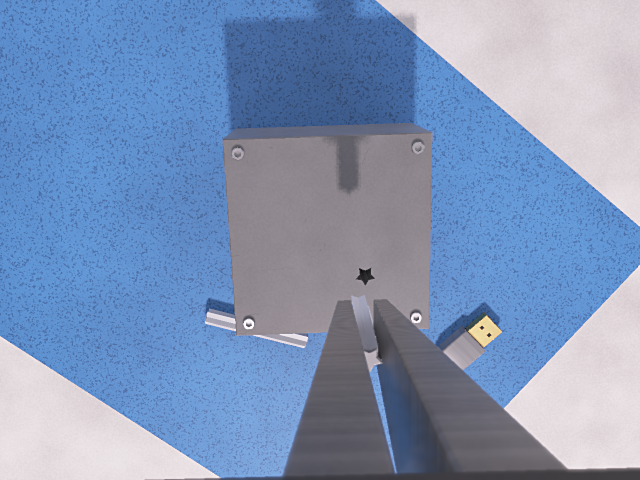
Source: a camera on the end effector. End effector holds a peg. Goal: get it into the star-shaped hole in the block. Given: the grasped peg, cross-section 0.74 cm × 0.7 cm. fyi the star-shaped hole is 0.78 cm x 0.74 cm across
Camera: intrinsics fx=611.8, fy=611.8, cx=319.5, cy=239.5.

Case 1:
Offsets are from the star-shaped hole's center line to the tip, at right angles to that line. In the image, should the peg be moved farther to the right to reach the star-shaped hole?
Yes
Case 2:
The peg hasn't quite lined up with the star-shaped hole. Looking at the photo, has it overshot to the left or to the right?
It has overshot to the left.
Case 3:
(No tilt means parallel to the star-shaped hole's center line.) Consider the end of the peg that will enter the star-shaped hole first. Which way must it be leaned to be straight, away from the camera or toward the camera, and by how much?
Toward the camera, 4.3°
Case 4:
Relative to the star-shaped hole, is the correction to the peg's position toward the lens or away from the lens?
Away from the lens
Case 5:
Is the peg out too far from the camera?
No
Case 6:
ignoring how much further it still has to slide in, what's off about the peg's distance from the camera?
it's too close
